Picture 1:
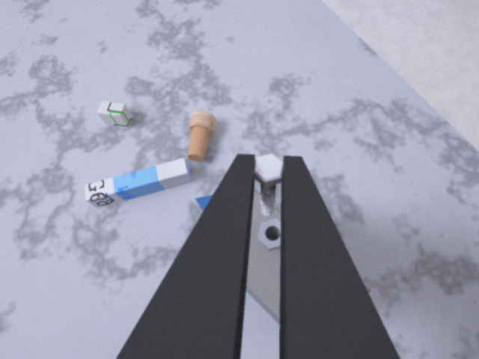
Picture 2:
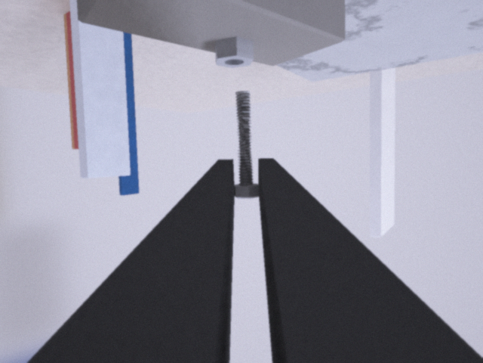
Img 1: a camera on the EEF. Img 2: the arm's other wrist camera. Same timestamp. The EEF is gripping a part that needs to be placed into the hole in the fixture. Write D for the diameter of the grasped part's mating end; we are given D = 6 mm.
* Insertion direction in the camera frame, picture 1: [0.07, 0.38, 0.92]
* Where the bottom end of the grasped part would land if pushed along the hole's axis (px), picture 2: (242,68)
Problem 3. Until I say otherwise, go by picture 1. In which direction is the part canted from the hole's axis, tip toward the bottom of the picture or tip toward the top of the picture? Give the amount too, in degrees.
Down, 3 degrees
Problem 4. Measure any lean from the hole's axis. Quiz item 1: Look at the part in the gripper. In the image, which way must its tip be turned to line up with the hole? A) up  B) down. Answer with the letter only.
A
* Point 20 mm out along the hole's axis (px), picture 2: (235,120)
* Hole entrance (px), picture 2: (234,62)
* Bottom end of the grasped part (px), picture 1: (267,210)
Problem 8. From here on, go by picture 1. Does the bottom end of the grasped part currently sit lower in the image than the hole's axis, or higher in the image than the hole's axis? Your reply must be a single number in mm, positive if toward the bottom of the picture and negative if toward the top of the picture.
-8.2
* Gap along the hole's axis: 8.4 mm
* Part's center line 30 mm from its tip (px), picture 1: (268,179)
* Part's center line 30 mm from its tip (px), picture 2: (245,171)
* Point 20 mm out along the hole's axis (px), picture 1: (274,221)
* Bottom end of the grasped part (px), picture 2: (242,91)
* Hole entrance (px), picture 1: (272,233)
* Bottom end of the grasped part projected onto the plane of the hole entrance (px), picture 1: (267,215)
